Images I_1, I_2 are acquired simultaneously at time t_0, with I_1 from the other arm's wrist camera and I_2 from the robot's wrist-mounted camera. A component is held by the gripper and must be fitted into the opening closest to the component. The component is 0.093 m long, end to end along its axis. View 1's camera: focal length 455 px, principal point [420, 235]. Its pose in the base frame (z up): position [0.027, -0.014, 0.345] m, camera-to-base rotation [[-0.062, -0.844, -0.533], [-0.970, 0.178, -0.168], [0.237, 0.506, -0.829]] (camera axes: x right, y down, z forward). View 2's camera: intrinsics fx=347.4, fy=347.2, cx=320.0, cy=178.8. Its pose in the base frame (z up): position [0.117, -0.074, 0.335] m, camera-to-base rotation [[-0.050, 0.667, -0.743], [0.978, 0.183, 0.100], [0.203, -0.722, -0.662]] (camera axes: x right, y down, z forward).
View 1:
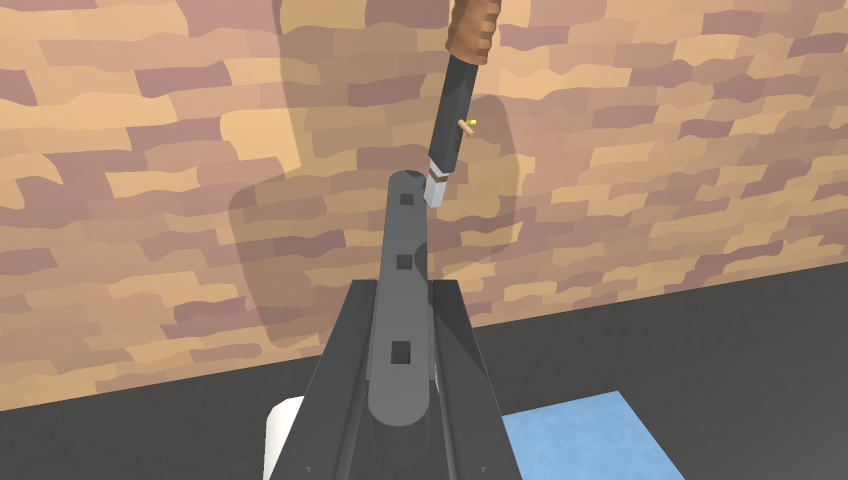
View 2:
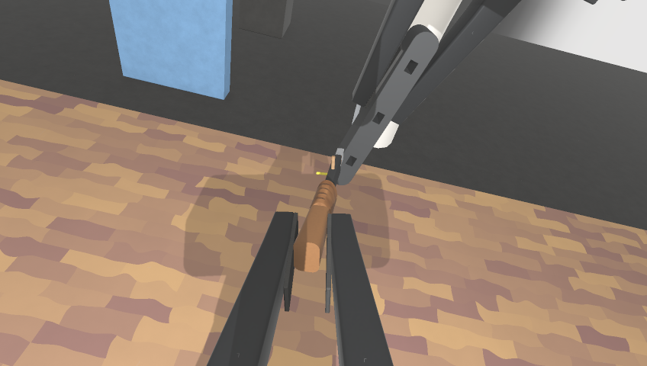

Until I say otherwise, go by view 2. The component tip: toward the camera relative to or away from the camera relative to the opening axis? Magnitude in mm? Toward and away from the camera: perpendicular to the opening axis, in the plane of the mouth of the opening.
Toward, 6.4 mm
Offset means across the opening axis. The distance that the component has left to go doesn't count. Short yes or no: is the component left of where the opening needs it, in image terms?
Yes
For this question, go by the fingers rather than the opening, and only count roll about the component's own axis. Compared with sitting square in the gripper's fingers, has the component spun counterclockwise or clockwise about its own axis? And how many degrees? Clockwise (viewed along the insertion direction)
Clockwise, 0.4°
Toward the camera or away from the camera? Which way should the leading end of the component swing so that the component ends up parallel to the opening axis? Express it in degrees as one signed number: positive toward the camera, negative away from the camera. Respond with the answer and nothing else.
+6.3
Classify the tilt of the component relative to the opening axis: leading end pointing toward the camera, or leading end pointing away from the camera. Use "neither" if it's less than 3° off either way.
Away
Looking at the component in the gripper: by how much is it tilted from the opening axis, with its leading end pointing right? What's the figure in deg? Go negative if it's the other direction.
+7.1
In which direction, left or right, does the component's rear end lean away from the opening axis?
Left
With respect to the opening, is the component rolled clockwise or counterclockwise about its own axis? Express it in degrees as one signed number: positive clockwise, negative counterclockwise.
-25.1
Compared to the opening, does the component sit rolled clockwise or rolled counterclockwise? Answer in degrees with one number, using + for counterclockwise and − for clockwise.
+25.1
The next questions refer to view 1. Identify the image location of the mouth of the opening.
[406, 199]
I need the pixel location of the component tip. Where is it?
[432, 202]
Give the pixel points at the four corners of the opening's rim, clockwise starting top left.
[400, 194], [413, 194], [413, 204], [399, 204]
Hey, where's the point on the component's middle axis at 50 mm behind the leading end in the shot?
[466, 51]
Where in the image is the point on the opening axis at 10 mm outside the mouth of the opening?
[406, 174]
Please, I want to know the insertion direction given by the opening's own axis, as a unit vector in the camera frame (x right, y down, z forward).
[0.00, 0.77, 0.64]
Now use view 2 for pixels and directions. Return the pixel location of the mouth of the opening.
[351, 161]
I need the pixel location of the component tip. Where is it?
[340, 152]
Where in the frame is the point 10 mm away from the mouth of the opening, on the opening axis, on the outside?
[351, 170]
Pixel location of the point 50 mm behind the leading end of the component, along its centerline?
[326, 195]
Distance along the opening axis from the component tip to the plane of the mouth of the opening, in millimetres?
0.7 mm
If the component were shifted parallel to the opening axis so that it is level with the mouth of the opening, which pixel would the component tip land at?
[340, 152]
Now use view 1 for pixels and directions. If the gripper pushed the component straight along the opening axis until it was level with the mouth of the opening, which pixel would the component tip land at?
[431, 203]
